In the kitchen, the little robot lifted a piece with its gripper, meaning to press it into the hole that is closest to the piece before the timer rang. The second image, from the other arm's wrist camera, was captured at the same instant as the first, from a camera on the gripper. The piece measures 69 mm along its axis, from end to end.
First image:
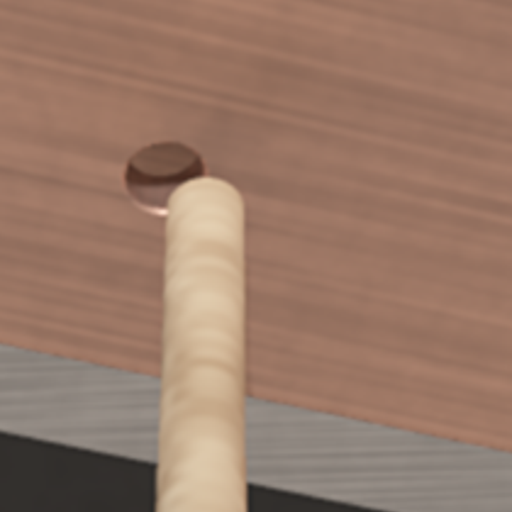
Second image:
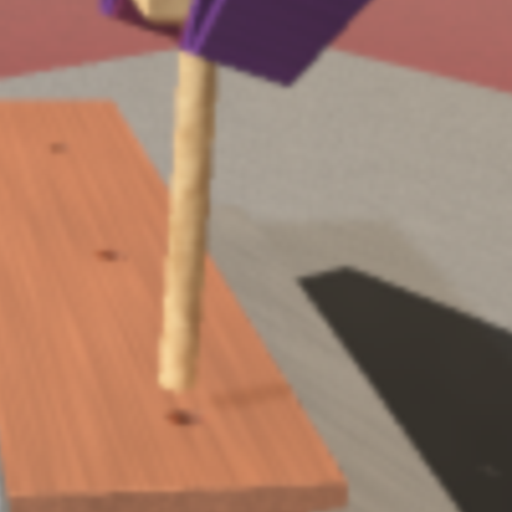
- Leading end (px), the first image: (205, 210)
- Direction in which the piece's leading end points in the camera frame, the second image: [-0.02, 0.90, 0.43]
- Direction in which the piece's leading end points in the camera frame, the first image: [0.11, -0.72, 0.69]
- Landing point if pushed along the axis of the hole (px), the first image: (202, 173)
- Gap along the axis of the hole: 0.36 cm
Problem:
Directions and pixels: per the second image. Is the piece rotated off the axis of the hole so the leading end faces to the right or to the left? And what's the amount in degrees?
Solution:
Left, 1 degree
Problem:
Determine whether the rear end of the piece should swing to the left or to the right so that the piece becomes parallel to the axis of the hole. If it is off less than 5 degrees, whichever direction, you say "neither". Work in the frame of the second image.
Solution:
neither
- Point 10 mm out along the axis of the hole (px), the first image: (171, 285)
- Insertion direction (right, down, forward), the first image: [0.05, -0.72, 0.69]
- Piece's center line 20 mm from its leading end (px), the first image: (201, 444)
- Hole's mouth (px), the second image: (187, 417)
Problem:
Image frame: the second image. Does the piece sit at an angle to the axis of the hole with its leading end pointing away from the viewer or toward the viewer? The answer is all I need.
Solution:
Away
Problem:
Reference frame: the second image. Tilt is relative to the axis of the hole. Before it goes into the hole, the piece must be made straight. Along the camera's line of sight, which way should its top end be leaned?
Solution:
Away from the camera
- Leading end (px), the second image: (177, 383)
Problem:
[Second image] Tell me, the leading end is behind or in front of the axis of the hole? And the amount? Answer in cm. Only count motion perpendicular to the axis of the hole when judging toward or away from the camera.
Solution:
Behind, 0.17 cm
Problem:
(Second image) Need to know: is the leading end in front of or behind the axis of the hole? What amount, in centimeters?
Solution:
Behind, 0.17 cm
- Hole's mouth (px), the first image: (165, 178)
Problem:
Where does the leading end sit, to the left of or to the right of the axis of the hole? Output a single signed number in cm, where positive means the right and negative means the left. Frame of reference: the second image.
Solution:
-0.13
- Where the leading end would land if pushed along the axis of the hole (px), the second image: (176, 411)
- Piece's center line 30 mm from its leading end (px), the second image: (194, 138)
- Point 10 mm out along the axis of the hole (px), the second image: (191, 337)
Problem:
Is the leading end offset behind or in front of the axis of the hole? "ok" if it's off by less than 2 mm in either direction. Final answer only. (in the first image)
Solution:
ok
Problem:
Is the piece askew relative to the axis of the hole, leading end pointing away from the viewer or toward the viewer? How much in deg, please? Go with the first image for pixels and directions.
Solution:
Away, 1 degree
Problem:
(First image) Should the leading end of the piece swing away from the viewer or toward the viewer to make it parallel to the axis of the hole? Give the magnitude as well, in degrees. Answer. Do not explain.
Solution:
Toward, 1 degree
